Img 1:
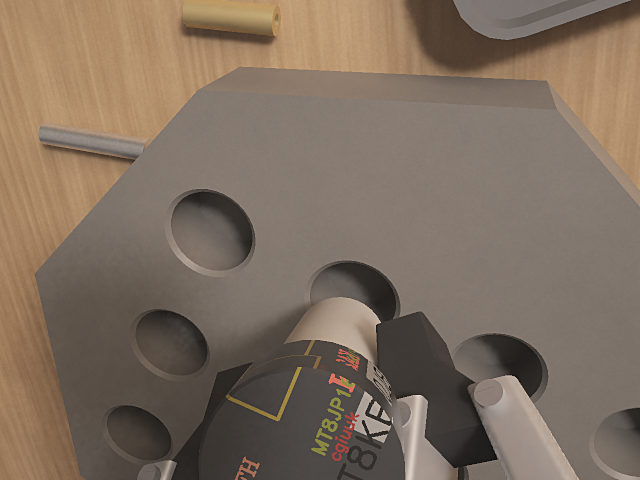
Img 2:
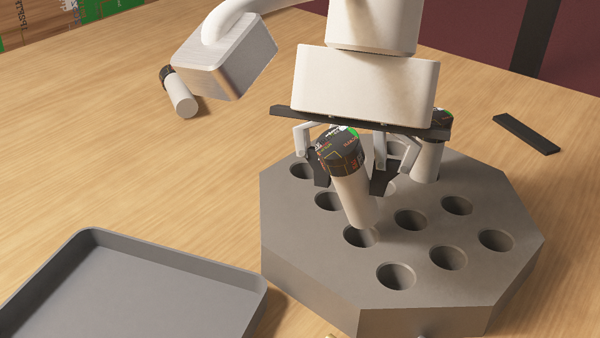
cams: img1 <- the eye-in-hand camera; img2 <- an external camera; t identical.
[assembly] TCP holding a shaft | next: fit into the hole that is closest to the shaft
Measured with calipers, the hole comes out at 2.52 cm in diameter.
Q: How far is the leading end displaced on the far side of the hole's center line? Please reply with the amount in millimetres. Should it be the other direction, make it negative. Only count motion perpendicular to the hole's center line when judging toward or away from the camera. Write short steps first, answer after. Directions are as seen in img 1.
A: Img 1: leading end at (340, 342), hole at (351, 304)
Img 2: leading end at (364, 215), hole at (361, 234)
Let g be the gap along the axis, d the offset away from img 1's camera, and s the offset to the right in img 1
s ≈ 0.7 mm
In img 1 it looks 10.3 mm out along the axis: 0.55 g + 0.84 d = 10.3
In img 2 it looks 0.1 mm across the axis (right is positive): 0.73 d - 0.69 s = 0.1
Solving: g = 17.5 mm, d = 0.8 mm
Answer: 0.8

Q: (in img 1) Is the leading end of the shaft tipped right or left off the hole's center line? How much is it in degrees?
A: 1° left

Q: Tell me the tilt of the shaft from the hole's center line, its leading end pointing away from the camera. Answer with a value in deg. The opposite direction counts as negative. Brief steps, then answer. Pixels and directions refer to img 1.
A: If it were straight, the shaft would be seen about 37° from end-on
It's seen about 13° from end-on
Its tail end leans 37 - 13 = 24° toward the camera, so its leading end points away from the camera
Answer: 24

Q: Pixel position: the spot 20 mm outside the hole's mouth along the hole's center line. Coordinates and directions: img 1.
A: (336, 344)

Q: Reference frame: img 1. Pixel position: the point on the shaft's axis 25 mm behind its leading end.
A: (332, 366)

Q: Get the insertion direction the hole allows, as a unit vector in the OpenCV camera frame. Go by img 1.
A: [0.24, -0.43, 0.87]

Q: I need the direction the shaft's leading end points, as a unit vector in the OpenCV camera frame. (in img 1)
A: [0.10, -0.06, 0.99]

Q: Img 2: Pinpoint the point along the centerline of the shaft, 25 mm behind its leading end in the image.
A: (356, 194)

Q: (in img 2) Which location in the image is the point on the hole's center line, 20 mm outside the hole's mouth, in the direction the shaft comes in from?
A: (364, 214)

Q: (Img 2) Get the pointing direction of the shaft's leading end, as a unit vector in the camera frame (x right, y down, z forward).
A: [0.30, 0.64, 0.71]

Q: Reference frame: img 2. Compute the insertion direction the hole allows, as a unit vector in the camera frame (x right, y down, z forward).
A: [-0.05, 0.82, 0.58]

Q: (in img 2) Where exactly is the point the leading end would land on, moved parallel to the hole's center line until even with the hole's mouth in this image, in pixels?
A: (361, 233)

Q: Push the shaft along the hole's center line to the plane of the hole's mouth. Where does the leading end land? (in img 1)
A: (353, 307)

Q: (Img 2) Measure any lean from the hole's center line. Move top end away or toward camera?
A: away

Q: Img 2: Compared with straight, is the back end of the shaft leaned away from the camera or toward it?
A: Toward the camera
